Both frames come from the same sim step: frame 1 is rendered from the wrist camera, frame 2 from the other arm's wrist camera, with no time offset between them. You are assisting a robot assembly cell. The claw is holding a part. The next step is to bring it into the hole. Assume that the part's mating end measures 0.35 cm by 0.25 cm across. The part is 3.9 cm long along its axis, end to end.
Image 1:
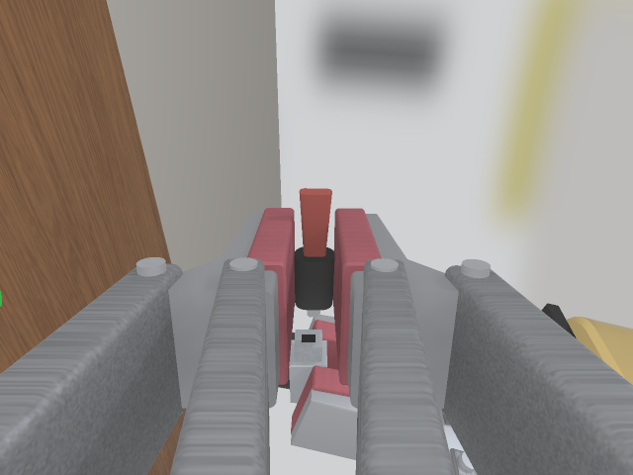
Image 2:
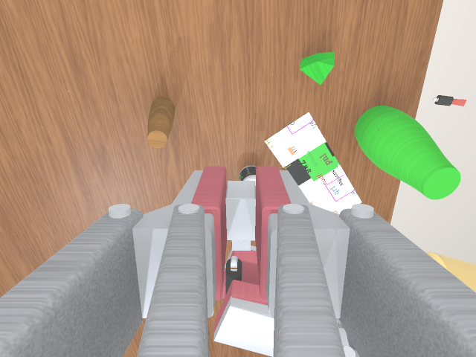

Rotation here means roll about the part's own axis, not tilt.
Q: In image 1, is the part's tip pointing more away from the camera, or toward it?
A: Away
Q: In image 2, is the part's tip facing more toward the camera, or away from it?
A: Toward
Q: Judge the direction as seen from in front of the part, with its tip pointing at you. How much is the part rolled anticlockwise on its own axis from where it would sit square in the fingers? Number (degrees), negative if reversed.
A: 0
